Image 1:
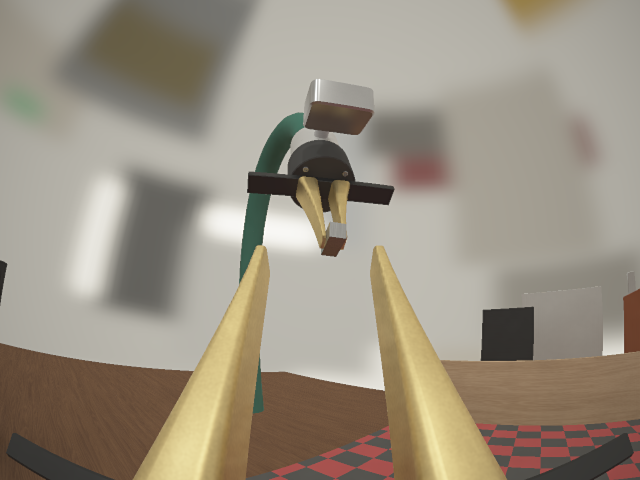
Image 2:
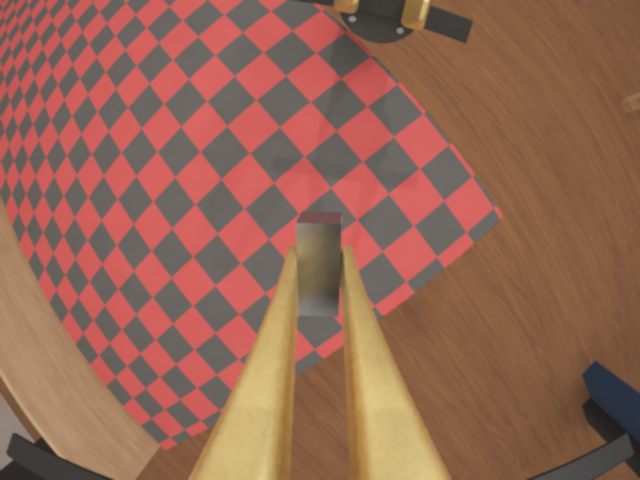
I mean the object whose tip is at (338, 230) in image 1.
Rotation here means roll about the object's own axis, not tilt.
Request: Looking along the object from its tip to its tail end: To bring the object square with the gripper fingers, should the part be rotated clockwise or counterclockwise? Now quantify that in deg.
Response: 4.8° counterclockwise
